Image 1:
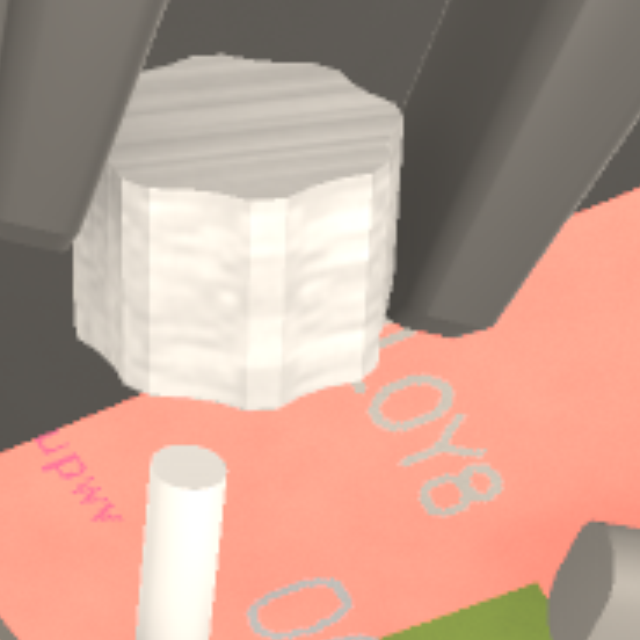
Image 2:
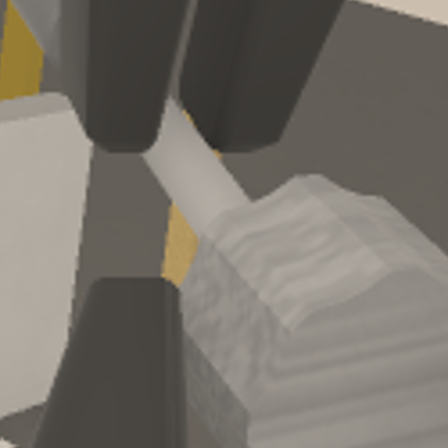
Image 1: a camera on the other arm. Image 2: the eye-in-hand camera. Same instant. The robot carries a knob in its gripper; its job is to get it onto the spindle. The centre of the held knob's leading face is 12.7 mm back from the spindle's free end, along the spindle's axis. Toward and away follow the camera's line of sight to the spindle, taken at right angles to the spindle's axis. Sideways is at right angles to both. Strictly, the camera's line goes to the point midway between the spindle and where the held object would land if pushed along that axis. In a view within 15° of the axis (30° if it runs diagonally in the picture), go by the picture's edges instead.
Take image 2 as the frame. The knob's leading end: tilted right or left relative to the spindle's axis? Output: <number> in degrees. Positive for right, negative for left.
-4
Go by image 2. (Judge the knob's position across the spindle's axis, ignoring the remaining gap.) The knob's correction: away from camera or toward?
Away from the camera.
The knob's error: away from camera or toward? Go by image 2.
Toward the camera.
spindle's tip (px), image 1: [188, 466]
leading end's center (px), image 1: [231, 323]
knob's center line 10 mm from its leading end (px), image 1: [234, 183]
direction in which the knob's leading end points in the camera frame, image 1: [0.05, 0.90, 0.44]
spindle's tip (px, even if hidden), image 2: [242, 244]
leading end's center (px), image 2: [289, 301]
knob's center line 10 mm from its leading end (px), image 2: [356, 374]
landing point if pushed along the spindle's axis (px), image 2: [229, 218]
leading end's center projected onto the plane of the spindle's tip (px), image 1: [214, 487]
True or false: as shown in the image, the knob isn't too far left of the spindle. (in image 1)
True
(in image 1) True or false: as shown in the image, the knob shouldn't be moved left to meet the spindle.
False
